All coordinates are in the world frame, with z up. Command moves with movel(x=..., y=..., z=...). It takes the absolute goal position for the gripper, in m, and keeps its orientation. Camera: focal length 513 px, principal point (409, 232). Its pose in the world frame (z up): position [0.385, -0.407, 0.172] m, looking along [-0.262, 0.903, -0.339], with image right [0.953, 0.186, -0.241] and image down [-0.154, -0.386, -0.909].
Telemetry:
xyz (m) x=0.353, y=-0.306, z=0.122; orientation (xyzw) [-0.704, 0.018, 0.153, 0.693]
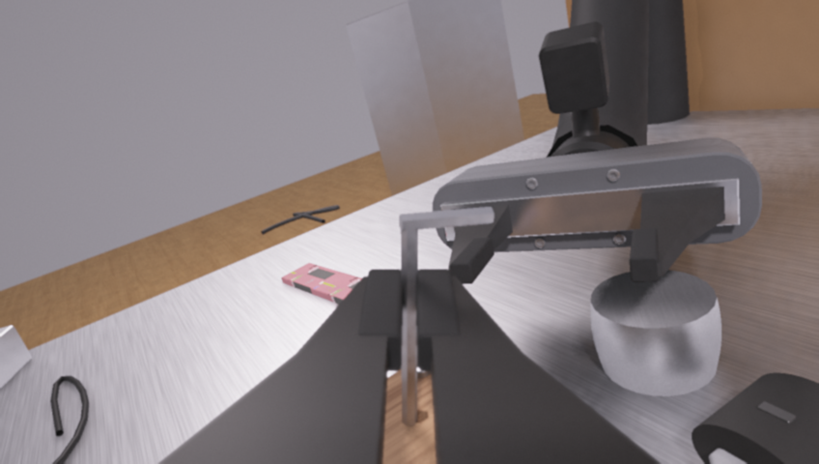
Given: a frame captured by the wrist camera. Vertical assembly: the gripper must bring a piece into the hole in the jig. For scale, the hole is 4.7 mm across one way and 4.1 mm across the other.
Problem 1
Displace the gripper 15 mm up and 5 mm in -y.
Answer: movel(x=0.353, y=-0.311, z=0.137)
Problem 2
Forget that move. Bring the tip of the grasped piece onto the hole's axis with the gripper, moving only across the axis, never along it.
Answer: movel(x=0.355, y=-0.304, z=0.122)
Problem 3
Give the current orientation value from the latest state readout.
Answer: [-0.704, 0.018, 0.153, 0.693]
